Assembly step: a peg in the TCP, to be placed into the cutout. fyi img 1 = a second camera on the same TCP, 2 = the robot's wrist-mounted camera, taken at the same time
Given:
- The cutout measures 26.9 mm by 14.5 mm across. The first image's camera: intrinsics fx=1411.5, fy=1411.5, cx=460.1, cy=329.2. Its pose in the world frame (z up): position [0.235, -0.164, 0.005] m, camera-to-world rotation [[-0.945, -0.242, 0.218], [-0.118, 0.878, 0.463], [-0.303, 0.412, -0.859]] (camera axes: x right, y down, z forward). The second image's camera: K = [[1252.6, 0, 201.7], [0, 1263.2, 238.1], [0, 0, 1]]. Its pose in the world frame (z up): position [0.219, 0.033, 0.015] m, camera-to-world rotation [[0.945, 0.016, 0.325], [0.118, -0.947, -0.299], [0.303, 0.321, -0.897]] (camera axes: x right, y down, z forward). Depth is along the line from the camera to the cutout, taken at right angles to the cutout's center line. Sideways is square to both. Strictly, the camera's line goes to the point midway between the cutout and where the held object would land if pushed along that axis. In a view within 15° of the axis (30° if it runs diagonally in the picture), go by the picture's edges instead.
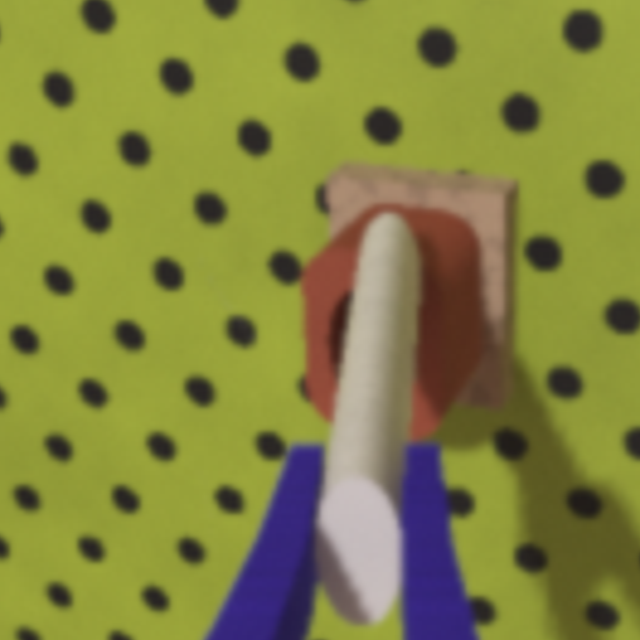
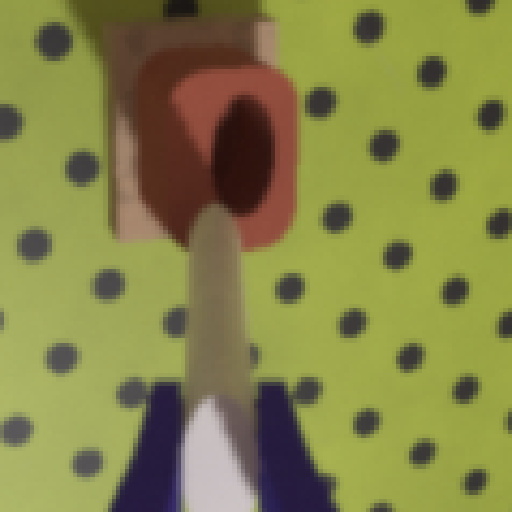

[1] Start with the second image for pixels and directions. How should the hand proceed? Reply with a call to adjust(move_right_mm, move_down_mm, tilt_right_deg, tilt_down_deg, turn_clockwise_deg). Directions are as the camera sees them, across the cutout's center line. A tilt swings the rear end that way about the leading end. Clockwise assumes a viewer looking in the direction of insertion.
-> adjust(8.0, -20.0, 18, 1, 0)
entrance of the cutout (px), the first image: (362, 350)
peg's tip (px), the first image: (389, 272)
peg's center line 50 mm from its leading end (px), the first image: (375, 404)
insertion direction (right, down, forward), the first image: [0.30, -0.41, 0.86]
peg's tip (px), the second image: (214, 257)
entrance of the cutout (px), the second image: (243, 156)
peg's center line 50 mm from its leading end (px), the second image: (217, 355)
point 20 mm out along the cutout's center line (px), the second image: (277, 183)
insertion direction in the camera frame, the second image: [-0.30, -0.32, 0.90]
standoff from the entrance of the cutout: 5.1 mm
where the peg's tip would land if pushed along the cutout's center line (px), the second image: (207, 249)
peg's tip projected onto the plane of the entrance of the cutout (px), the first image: (399, 262)
